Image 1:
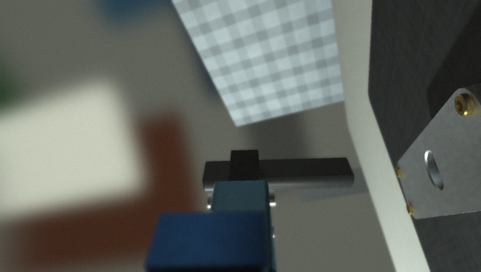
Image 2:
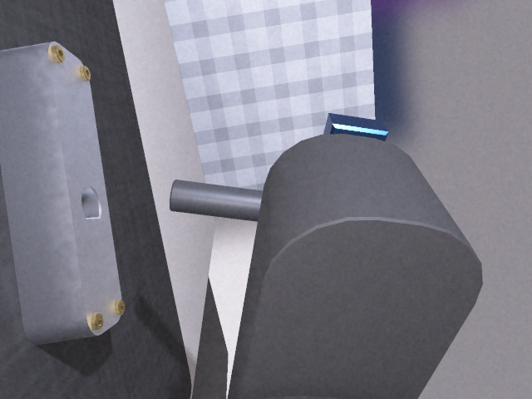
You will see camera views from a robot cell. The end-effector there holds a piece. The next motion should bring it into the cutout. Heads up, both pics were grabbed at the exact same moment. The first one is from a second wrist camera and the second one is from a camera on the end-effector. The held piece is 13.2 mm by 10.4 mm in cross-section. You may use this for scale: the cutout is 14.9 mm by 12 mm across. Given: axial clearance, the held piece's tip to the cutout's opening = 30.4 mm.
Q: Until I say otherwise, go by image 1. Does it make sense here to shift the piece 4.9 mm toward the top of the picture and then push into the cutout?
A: Not yet. That move goes the wrong way. Swing the piece's rear end 8° toward the bottom of the picture and 15° to the far side, pivoting on its tip. Turn it 34° clockwise, as seen from its rear end. Shift the piece 4.9 mm toward the bottom of the picture. Then push it straight in.
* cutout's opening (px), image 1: x=433, y=170
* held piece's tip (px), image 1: x=349, y=172
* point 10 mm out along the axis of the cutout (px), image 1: x=405, y=175
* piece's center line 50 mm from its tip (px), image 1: x=230, y=175
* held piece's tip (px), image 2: x=172, y=195
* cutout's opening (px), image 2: x=91, y=205
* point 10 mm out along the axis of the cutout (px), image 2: x=117, y=201
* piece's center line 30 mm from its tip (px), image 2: x=247, y=205
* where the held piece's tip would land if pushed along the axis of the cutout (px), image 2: x=97, y=207
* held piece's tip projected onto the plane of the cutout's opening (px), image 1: x=429, y=158

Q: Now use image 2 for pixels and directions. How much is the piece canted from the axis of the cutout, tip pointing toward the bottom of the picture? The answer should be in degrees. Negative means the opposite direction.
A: -16

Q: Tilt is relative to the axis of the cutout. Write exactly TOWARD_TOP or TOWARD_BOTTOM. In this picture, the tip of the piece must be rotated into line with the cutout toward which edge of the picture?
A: TOWARD_BOTTOM

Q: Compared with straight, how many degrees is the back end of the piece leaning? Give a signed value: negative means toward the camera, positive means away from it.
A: +5°

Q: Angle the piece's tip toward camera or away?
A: away
